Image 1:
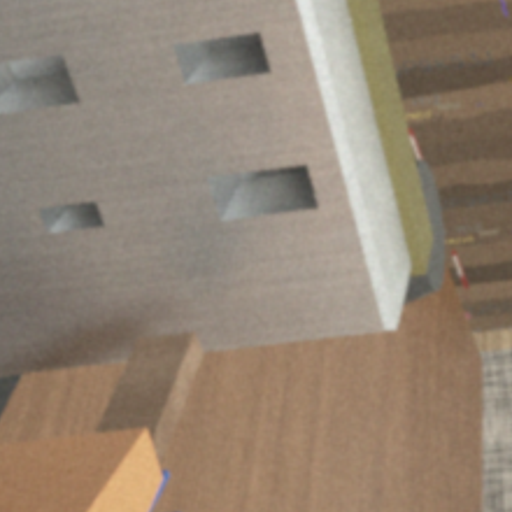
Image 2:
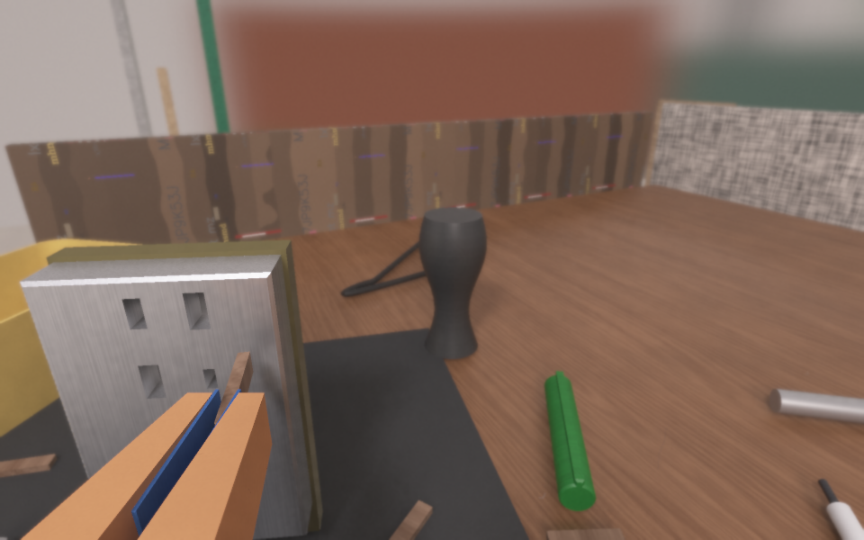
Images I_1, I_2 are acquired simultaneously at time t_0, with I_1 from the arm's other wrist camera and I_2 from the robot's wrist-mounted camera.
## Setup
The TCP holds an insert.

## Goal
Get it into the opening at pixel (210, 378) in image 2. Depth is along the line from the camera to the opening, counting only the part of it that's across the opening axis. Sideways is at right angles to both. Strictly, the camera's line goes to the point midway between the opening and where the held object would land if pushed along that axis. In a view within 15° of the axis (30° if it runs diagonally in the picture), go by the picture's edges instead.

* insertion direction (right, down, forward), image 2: [-0.09, -0.36, 0.93]
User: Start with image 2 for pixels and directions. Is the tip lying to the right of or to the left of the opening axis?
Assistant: right
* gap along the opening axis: 8.9 mm
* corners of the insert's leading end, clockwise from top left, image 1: (138, 336), (195, 329), (204, 350), (148, 357)
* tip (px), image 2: (245, 361)
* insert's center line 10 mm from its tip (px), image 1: (148, 398)
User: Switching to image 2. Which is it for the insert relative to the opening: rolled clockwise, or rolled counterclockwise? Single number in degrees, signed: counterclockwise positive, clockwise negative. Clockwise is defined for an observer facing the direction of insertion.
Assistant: 0
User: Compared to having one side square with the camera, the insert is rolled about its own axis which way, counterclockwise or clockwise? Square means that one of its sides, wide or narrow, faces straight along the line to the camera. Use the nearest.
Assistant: counterclockwise
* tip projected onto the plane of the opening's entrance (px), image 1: (191, 304)
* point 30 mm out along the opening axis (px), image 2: (176, 439)
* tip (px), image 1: (171, 343)
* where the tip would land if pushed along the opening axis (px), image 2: (252, 347)
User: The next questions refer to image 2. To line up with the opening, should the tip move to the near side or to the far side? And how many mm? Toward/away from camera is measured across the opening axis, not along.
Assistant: far side, 18.5 mm
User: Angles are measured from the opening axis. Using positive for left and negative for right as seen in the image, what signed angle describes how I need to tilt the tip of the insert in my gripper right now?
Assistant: -5°
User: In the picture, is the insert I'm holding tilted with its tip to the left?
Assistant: Yes
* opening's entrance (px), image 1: (71, 217)
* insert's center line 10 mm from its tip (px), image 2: (240, 379)
